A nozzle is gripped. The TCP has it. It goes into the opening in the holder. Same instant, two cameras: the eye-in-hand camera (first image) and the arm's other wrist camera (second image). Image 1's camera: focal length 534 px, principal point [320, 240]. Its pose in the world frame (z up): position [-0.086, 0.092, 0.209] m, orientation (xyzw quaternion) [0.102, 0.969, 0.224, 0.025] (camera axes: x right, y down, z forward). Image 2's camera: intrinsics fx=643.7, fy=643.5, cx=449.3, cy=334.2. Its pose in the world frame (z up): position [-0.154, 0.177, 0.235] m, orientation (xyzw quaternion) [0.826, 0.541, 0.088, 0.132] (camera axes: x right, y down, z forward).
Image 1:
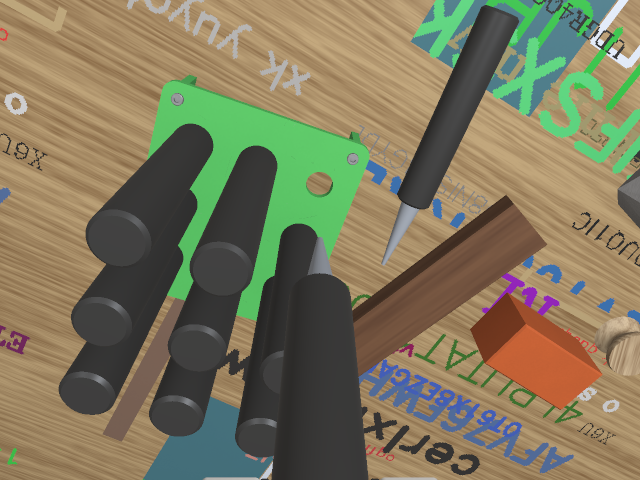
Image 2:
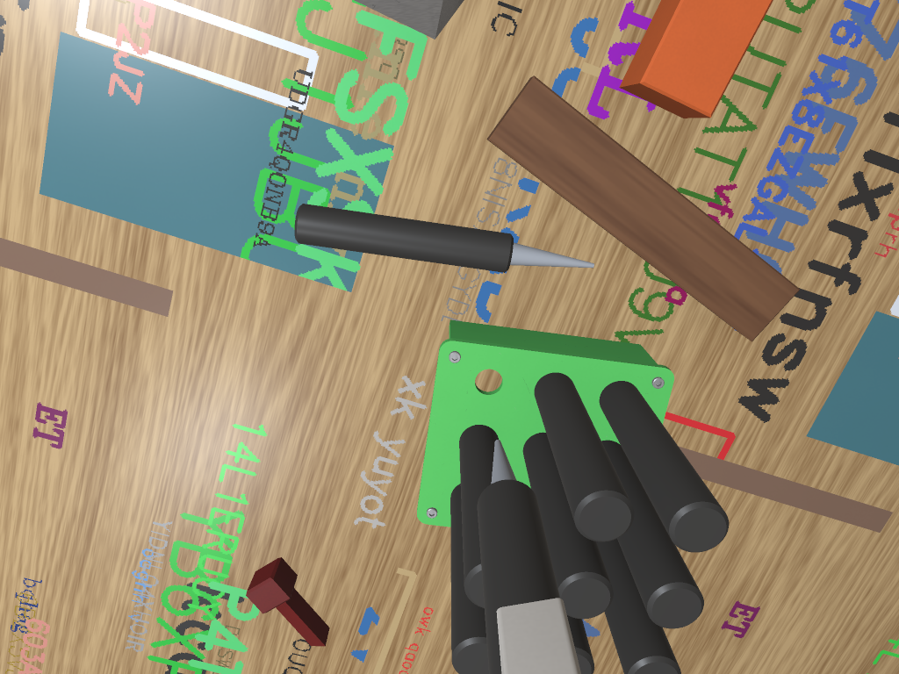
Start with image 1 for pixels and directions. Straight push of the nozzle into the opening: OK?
Yes. It's lined up and straight, so slide it straight in.
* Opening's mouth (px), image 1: [319, 184]
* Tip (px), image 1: [319, 239]
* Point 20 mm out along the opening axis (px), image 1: [319, 206]
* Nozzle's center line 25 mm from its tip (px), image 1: [319, 285]
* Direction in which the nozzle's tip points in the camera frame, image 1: [0.00, -0.44, 0.90]
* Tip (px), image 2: [497, 442]
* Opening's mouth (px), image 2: [488, 382]
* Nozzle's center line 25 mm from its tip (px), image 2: [505, 490]
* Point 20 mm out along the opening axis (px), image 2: [492, 406]
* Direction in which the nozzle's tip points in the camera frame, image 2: [0.00, -0.31, 0.95]
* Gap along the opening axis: 44 mm
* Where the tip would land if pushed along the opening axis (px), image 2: [488, 381]
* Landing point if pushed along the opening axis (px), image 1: [320, 184]
